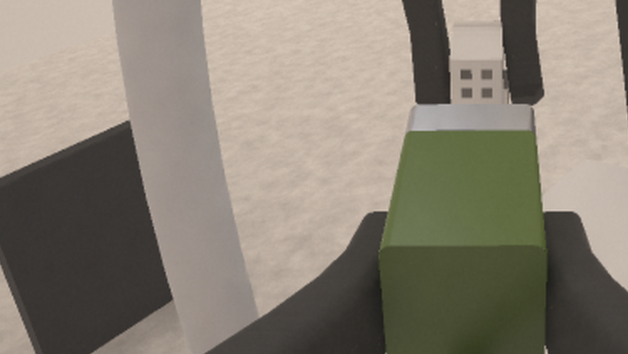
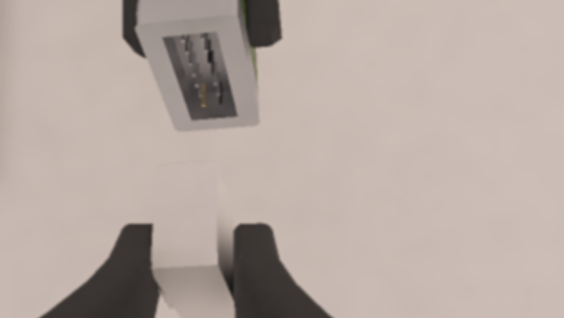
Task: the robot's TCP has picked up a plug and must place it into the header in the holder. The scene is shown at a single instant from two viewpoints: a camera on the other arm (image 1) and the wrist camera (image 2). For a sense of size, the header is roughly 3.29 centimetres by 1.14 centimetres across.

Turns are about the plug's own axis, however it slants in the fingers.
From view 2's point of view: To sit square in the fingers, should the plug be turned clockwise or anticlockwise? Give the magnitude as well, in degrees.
8° clockwise
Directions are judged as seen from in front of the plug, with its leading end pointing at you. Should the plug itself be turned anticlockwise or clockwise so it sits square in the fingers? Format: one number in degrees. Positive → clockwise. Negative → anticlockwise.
-8
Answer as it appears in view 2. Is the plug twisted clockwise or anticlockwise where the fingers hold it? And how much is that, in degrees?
8° anticlockwise
